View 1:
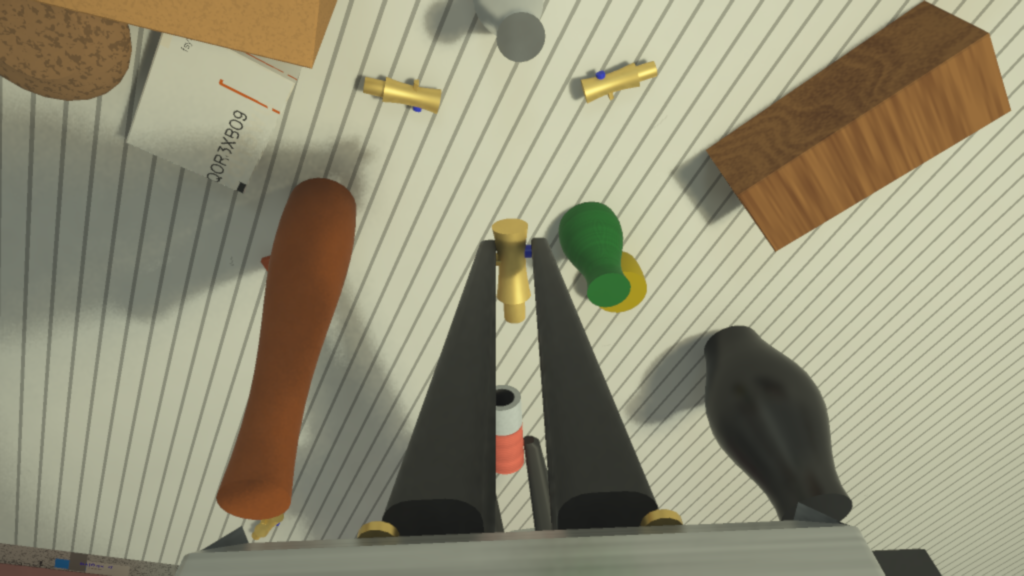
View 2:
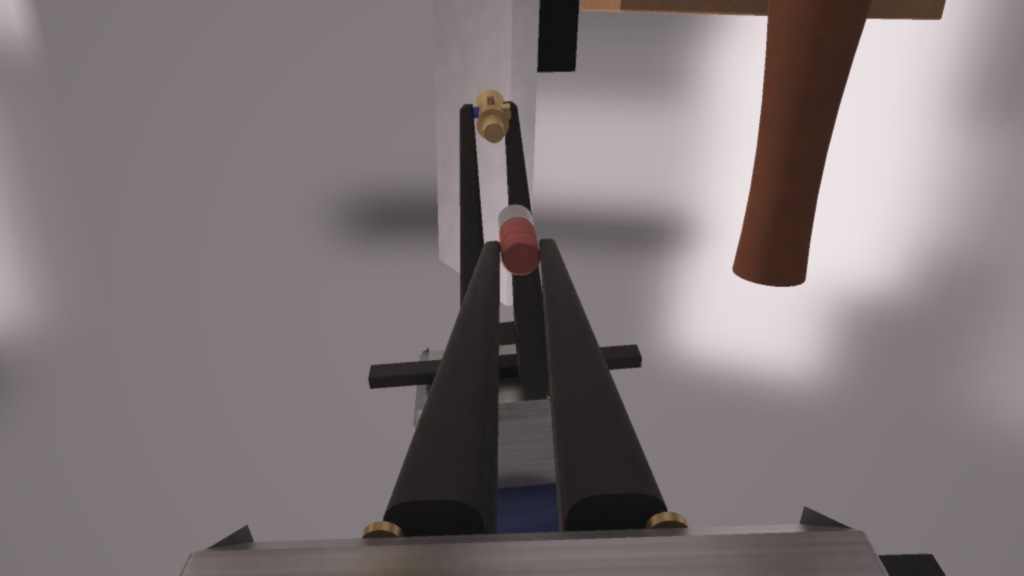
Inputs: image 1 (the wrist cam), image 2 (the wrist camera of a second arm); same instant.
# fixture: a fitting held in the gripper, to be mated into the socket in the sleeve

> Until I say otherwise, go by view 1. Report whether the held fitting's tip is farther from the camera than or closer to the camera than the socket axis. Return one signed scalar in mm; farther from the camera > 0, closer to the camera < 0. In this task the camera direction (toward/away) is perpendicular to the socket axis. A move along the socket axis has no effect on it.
23.9
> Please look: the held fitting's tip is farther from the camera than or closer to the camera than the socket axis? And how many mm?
23.9 mm farther
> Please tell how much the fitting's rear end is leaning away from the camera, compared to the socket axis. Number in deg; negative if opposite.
0
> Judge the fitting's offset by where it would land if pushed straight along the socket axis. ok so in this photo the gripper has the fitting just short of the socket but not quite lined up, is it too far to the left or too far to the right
too far to the right
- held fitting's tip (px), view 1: (514, 317)
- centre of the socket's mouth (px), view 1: (501, 397)
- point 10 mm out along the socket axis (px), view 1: (499, 367)
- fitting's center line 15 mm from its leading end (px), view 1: (512, 273)
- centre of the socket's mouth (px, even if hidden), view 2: (514, 220)
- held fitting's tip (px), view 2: (493, 133)
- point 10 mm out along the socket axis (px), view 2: (512, 207)
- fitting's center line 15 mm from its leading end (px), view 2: (491, 117)
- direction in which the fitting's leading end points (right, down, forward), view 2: [0.07, 0.52, -0.85]
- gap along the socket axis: 9.1 mm
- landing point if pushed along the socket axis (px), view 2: (495, 143)
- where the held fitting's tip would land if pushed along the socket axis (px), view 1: (516, 343)
